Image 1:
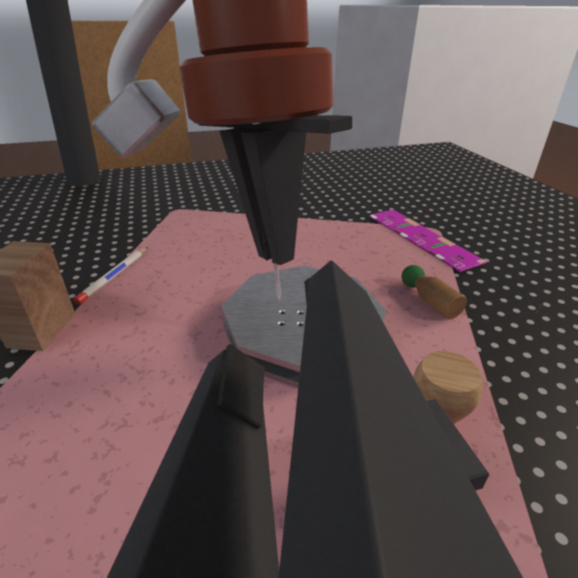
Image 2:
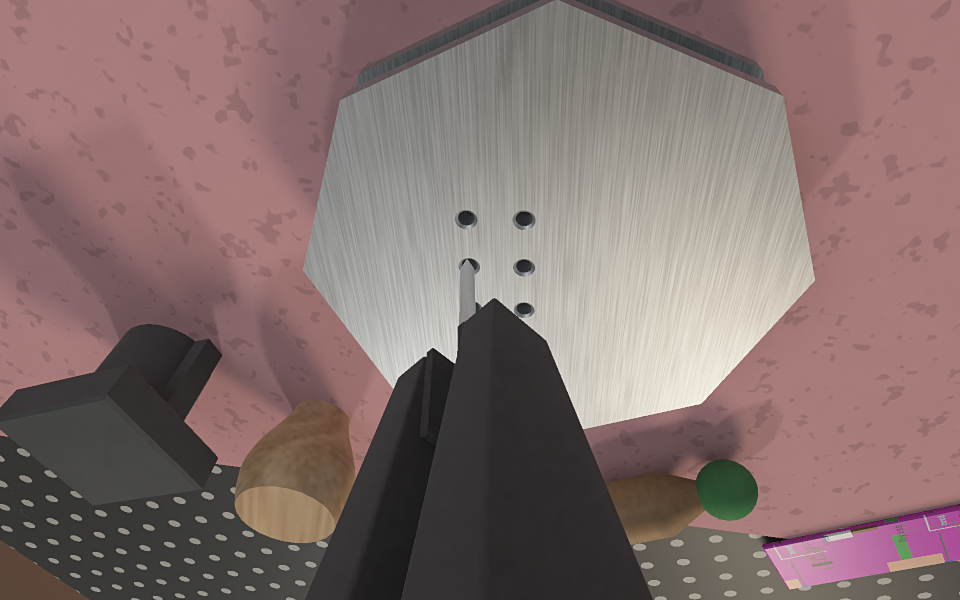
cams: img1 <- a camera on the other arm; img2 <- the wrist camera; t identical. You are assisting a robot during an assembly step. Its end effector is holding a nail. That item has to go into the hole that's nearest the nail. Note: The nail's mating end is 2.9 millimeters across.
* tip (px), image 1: (279, 300)
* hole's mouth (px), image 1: (281, 323)
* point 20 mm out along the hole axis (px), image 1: (281, 300)
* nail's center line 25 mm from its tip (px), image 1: (276, 266)
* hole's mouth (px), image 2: (466, 219)
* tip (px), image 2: (467, 260)
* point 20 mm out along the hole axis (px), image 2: (454, 271)
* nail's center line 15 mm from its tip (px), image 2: (467, 301)
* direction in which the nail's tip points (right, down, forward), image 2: [-0.02, -0.55, 0.83]
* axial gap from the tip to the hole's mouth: 18.3 mm
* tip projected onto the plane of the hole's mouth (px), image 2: (476, 213)
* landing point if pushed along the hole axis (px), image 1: (279, 321)
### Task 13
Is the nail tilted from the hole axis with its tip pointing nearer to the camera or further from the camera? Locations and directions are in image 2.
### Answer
further
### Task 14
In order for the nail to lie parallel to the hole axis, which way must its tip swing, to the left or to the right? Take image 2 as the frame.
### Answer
right
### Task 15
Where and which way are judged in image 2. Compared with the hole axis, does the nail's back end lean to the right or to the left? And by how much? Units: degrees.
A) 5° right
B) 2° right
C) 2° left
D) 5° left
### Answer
A
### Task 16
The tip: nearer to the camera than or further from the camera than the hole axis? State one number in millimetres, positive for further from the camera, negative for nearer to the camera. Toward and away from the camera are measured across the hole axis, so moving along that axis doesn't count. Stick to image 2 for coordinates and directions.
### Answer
-2.1
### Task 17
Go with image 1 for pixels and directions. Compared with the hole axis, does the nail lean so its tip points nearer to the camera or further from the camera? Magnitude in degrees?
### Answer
nearer, 7°
